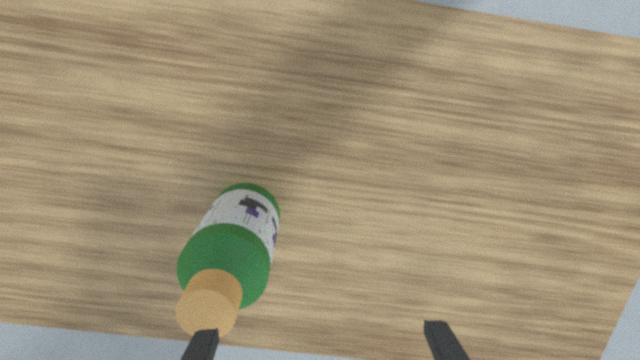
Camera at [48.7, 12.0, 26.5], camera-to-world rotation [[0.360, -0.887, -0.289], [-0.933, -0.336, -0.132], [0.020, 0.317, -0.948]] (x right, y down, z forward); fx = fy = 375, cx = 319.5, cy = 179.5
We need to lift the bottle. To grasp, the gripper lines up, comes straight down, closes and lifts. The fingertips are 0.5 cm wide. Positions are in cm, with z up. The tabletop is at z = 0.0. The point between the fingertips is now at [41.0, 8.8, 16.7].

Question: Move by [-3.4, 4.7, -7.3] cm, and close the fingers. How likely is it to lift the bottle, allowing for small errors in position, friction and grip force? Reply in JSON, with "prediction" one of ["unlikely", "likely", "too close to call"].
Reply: {"prediction": "unlikely"}
